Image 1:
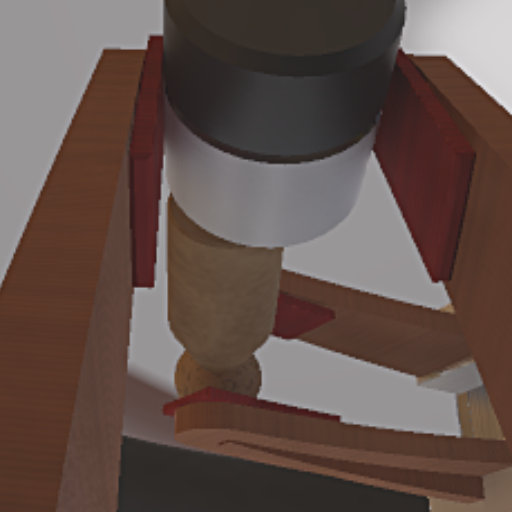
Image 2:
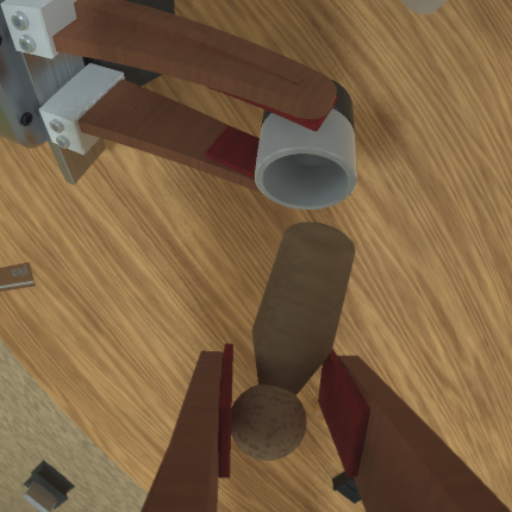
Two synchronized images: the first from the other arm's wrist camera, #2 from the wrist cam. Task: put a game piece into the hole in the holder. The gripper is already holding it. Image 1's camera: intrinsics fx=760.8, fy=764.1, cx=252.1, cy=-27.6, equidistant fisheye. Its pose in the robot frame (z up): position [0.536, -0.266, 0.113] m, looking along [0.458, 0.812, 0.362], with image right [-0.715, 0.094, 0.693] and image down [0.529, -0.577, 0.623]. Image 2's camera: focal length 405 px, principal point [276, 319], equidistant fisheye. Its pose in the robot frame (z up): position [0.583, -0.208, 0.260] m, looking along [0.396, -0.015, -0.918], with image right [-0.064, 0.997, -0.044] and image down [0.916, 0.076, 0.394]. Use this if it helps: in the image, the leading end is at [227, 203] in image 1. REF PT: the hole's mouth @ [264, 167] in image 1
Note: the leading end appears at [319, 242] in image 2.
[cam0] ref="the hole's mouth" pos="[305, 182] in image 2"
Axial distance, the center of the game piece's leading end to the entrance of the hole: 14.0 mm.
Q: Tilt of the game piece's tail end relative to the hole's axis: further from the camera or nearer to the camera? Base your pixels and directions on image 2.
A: nearer
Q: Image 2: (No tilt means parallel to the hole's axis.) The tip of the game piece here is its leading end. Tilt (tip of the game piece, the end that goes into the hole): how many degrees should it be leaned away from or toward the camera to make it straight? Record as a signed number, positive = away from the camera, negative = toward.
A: -2°
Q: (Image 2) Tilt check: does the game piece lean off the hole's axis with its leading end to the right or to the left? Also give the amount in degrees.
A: right, 12°
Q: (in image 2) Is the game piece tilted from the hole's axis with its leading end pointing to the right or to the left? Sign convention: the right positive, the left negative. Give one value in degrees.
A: 12
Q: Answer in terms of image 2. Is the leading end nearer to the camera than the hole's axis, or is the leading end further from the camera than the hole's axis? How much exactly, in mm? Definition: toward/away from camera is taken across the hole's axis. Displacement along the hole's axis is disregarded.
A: further, 4.7 mm
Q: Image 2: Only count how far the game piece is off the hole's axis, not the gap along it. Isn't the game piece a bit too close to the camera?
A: No
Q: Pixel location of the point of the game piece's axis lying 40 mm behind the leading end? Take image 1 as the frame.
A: [218, 371]
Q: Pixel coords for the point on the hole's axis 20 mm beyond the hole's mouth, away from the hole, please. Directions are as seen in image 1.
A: [252, 255]
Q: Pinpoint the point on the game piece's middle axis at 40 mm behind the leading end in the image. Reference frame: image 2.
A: [270, 412]
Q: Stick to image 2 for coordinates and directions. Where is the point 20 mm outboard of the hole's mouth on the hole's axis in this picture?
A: [301, 255]
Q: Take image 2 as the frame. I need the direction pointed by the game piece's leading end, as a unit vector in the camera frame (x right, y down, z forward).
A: [0.28, -0.90, 0.33]
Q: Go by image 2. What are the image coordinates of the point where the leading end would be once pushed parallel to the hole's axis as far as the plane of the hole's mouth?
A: [321, 194]
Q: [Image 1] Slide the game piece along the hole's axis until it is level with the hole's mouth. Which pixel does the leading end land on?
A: [232, 138]
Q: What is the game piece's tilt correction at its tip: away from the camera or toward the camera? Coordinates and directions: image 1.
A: The tip needs 12° toward the camera.
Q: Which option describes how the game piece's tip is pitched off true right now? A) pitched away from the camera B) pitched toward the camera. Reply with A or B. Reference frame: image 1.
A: A
